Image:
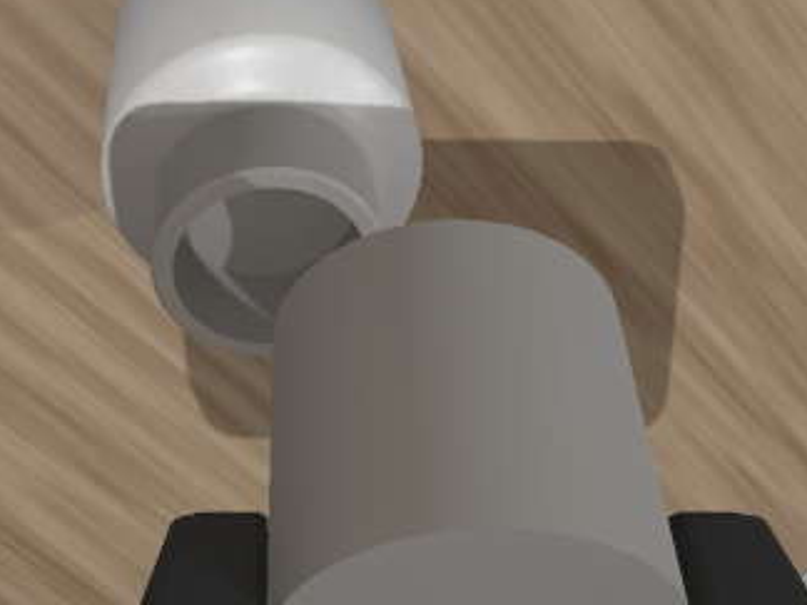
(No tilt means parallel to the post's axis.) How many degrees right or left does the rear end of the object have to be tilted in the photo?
5° right.
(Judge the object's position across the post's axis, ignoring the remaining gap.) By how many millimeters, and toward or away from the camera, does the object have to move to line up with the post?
4.0 mm away from the camera.
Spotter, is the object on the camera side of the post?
Yes
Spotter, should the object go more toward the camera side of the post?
No
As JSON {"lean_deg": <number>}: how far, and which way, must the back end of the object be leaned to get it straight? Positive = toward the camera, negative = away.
{"lean_deg": 8}
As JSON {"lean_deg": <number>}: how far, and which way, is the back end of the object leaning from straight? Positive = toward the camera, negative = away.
{"lean_deg": -8}
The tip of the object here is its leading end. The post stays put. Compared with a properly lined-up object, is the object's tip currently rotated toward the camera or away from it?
The tip is rotated 8° toward the camera.
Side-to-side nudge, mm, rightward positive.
-14.7 mm
